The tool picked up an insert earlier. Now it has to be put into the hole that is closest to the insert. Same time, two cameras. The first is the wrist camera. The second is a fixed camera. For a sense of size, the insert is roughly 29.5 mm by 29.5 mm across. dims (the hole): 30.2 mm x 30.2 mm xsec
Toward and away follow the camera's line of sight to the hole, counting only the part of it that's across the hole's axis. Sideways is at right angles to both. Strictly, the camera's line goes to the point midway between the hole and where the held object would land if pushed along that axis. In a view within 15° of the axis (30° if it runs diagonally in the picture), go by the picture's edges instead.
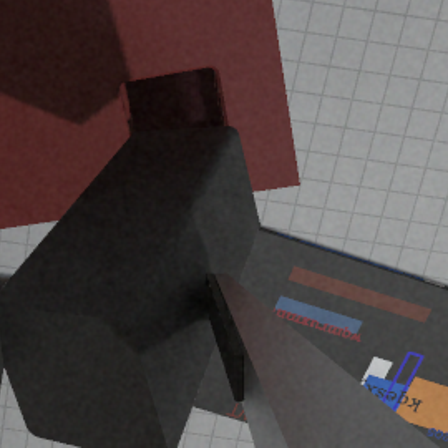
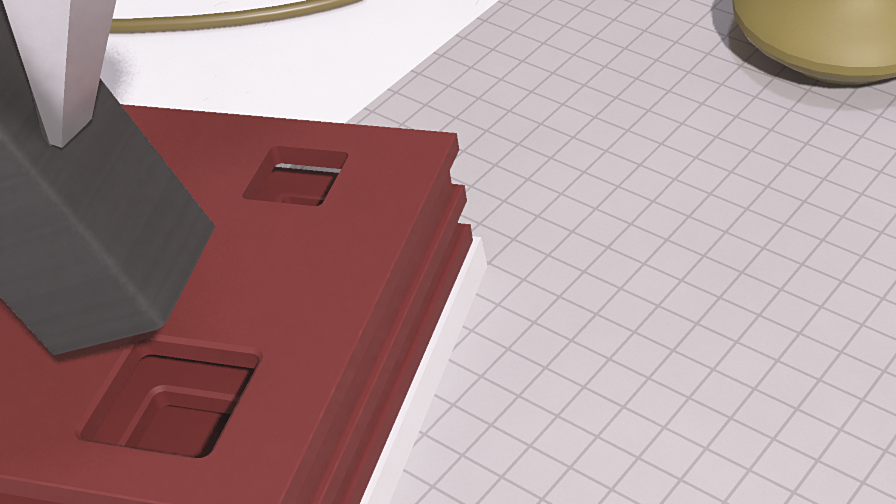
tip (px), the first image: (194, 180)
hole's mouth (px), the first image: (174, 121)
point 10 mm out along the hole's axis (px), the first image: (176, 133)
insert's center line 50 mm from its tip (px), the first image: (117, 310)
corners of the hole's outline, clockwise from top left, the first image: (117, 84), (215, 66), (231, 157), (136, 172)
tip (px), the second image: (133, 288)
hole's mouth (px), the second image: (170, 392)
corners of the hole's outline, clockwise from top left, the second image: (137, 334), (261, 351), (205, 456), (75, 435)
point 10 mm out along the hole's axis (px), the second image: (158, 359)
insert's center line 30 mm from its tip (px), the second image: (39, 176)
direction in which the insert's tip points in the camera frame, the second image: [0.48, 0.71, 0.52]
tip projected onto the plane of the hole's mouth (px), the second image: (175, 408)
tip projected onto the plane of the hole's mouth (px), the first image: (186, 130)
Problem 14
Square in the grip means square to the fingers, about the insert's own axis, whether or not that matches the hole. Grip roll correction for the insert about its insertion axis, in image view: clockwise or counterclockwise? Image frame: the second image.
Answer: clockwise
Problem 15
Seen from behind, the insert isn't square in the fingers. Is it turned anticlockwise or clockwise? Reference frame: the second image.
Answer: anticlockwise
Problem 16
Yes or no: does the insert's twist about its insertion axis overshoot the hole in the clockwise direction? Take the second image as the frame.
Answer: No
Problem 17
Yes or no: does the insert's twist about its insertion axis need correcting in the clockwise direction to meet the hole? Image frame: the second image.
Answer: Yes
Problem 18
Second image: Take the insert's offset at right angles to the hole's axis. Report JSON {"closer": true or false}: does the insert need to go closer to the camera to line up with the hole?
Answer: {"closer": false}
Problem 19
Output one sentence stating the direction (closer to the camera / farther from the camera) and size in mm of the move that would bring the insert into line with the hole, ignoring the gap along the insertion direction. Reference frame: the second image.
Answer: Move it 4.9 mm farther from the camera.
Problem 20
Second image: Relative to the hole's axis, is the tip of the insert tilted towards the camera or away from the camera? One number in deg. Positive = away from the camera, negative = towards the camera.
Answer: -12
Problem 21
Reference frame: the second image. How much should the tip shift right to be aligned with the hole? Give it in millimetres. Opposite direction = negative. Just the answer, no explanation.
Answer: 0.0
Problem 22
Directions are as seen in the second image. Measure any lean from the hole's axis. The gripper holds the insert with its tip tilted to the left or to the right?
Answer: The tip is tilted to the right.
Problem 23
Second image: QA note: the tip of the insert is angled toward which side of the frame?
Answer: Right
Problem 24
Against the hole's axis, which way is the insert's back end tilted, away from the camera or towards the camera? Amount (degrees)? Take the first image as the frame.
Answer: away, 4°
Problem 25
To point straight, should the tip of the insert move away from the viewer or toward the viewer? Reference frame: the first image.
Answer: away
